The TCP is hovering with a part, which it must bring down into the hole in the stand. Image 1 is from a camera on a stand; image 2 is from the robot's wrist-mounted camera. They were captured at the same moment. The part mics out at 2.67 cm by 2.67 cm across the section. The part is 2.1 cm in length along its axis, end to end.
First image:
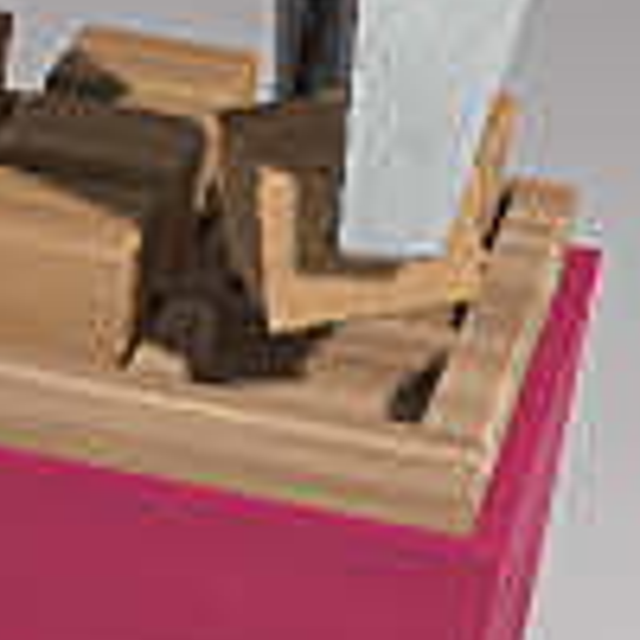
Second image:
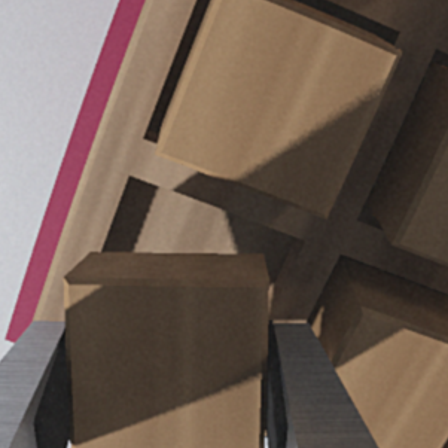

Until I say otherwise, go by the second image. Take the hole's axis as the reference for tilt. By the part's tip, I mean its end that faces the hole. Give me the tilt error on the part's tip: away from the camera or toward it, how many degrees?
Away from the camera, 13°
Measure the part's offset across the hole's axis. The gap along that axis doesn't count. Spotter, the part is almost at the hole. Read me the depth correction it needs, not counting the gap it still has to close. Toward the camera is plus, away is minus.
+2.6 mm
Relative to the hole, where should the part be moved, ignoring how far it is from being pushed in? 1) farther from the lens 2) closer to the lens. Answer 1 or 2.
2
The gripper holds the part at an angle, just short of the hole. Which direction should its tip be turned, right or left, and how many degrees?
Left, 3 degrees
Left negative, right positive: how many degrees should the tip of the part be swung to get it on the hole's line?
-3°
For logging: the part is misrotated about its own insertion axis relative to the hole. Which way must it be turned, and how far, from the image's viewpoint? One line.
clockwise 21 degrees
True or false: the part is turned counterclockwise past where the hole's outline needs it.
True
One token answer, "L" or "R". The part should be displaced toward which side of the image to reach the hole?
R
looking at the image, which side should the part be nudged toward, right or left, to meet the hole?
right
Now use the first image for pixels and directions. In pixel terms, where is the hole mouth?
(316, 362)
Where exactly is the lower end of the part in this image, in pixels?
(351, 280)
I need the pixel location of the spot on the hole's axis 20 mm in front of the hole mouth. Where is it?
(341, 217)
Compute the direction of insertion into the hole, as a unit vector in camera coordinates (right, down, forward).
[-0.07, 0.91, 0.41]
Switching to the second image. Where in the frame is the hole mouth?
(184, 288)
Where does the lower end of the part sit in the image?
(176, 335)
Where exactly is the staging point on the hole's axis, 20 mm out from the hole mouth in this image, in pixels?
(180, 347)
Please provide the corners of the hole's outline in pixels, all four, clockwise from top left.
(129, 175), (305, 240), (234, 388), (71, 332)
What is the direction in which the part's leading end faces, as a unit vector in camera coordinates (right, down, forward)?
[0.04, -0.13, 0.99]
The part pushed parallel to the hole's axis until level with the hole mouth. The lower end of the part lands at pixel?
(179, 301)
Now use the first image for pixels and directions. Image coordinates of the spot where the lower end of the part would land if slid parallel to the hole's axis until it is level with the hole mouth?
(336, 366)
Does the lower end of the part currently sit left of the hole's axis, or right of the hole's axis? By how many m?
Right, 0.0027 m
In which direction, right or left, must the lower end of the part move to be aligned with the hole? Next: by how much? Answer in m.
Left, 0.0027 m
